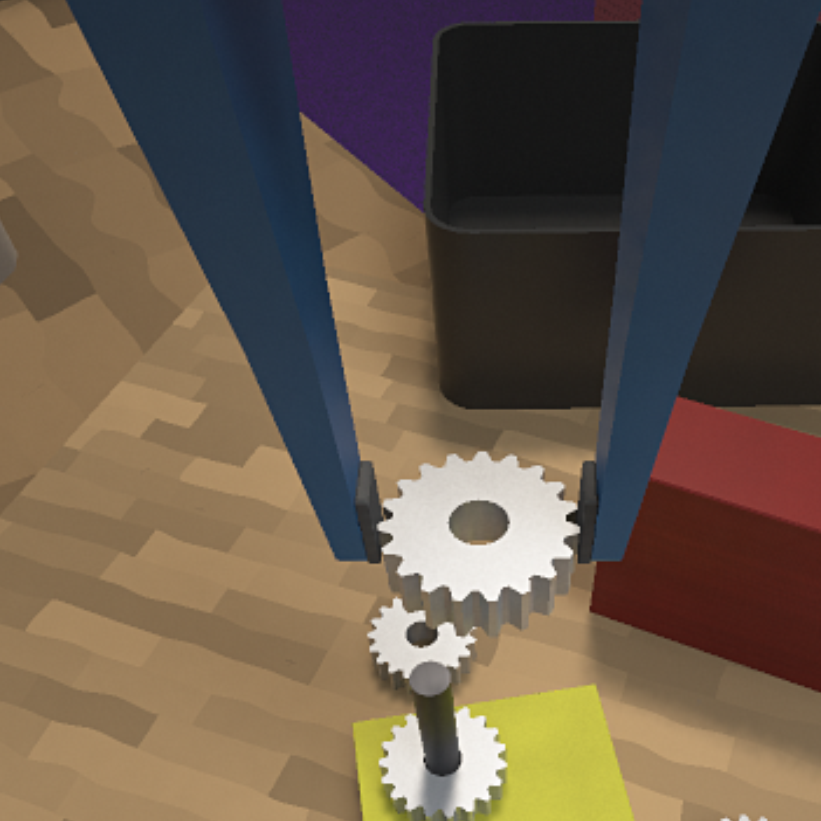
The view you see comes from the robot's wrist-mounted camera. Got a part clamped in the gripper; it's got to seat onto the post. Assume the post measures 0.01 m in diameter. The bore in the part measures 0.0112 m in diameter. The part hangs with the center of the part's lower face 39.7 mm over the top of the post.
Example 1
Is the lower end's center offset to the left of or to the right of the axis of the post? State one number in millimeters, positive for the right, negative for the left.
13.4
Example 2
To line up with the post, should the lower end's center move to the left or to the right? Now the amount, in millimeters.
13.4 mm left
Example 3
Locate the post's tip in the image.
[429, 678]
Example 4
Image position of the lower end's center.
[480, 561]
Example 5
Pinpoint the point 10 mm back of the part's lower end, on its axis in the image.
[478, 523]
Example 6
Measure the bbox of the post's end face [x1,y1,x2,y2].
[409, 661, 450, 695]
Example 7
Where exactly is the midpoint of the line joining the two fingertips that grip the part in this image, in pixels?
[479, 544]
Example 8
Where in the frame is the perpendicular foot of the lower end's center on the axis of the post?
[411, 563]
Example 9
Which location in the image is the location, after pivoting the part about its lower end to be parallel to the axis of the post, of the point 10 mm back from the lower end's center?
[478, 523]
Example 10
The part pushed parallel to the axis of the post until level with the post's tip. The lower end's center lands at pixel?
[485, 676]
